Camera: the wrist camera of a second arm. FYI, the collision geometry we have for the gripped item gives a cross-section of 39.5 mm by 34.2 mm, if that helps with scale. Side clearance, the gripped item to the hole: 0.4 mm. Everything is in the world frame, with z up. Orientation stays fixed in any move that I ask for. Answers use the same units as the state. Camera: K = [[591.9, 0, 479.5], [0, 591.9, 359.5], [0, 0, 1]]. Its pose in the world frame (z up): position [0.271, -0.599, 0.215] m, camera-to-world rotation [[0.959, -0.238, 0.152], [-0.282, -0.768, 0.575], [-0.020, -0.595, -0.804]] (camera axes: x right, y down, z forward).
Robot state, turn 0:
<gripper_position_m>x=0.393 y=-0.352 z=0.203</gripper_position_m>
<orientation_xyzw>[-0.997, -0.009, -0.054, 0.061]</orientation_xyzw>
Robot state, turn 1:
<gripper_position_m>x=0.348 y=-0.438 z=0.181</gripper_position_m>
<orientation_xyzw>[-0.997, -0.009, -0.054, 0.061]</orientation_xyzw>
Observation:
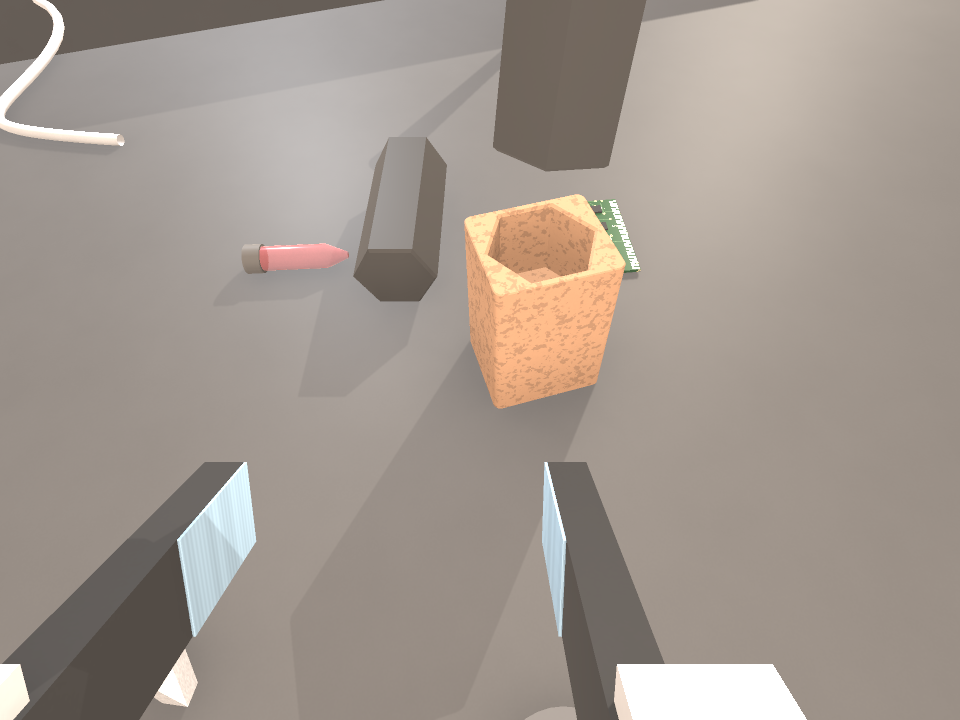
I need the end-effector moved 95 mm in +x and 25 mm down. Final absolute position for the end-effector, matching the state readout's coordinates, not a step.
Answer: x=0.443 y=-0.438 z=0.156
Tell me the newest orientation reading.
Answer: [-0.997, -0.009, -0.054, 0.061]
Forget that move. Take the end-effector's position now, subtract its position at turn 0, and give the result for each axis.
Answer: x=-0.045 y=-0.086 z=-0.022
